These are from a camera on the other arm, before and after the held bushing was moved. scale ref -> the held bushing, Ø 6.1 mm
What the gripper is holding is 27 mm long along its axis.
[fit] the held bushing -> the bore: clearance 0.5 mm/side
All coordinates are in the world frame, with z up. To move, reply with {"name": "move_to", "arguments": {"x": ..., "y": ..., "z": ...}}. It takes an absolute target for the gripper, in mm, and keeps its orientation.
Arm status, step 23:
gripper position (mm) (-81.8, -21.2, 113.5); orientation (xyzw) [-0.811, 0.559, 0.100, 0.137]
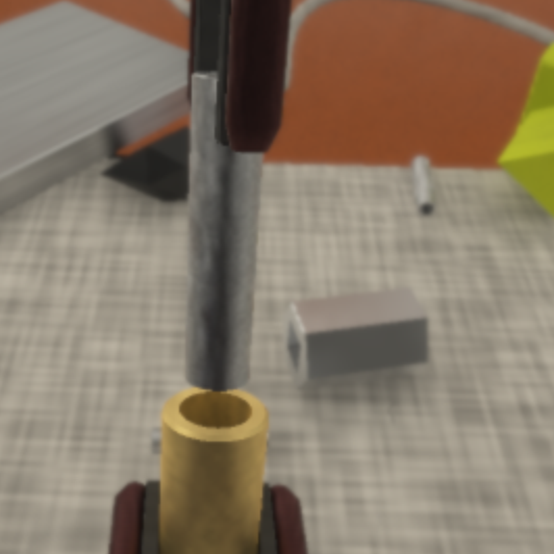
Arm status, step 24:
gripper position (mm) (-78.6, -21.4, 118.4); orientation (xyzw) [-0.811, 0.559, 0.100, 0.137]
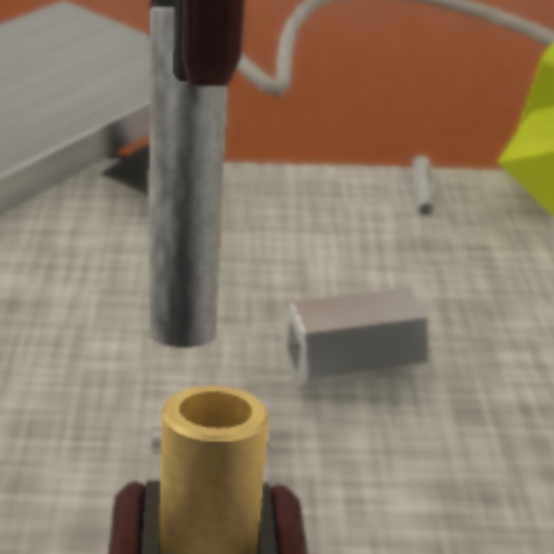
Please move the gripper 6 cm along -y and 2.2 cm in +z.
{"name": "move_to", "arguments": {"x": -78.6, "y": -81.4, "z": 140.4}}

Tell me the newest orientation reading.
[-0.811, 0.559, 0.100, 0.137]
